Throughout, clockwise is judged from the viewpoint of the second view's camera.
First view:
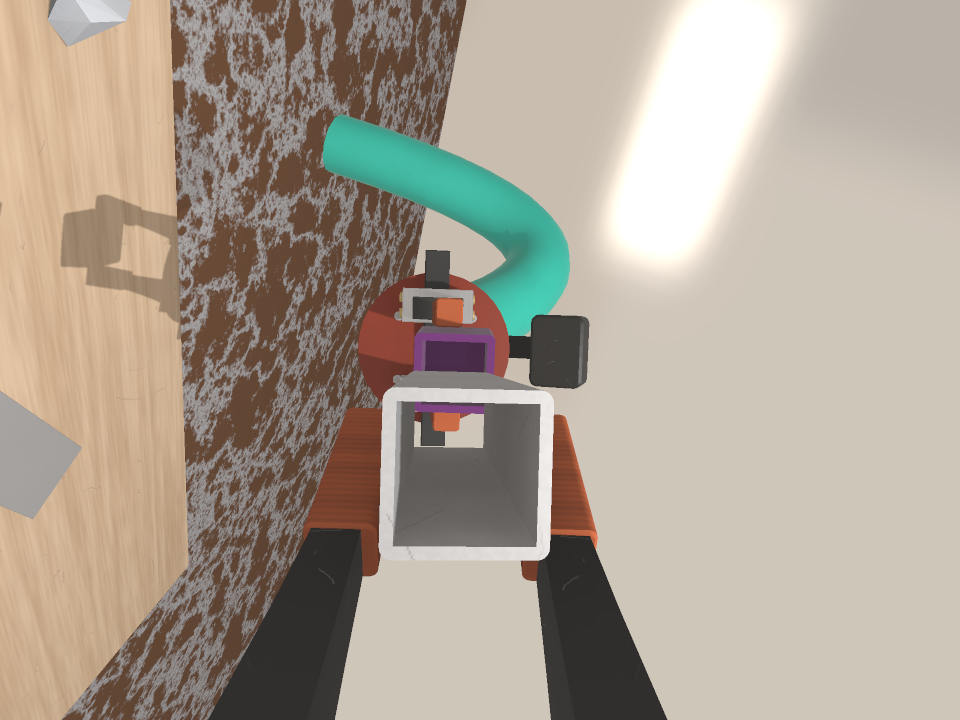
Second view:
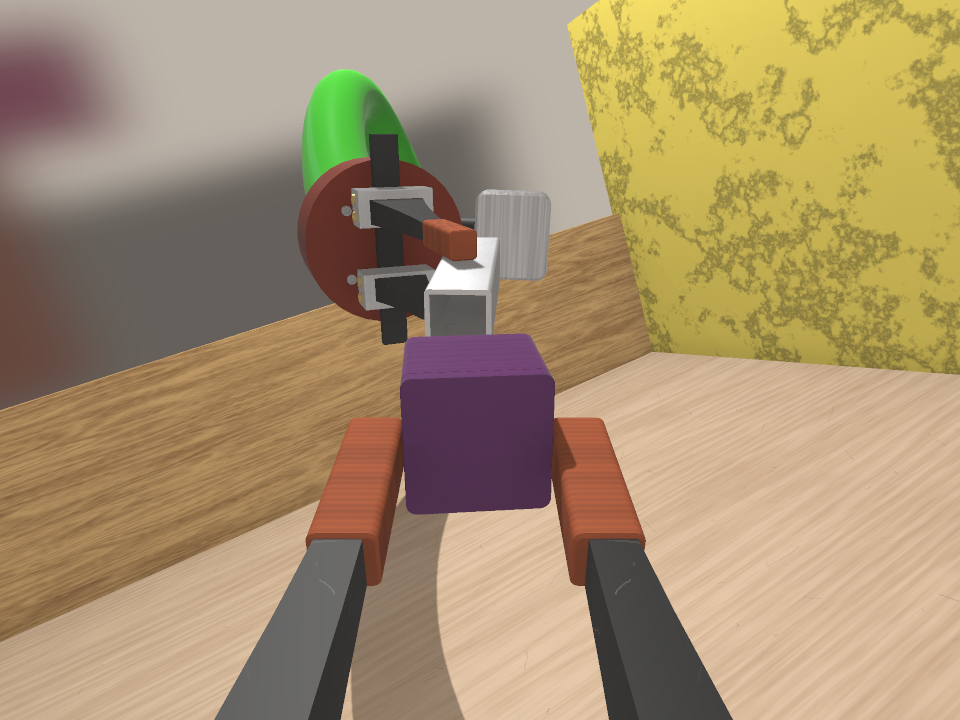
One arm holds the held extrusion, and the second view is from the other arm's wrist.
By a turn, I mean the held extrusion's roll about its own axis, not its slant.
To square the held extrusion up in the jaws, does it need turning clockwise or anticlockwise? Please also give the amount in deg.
anticlockwise, 1°
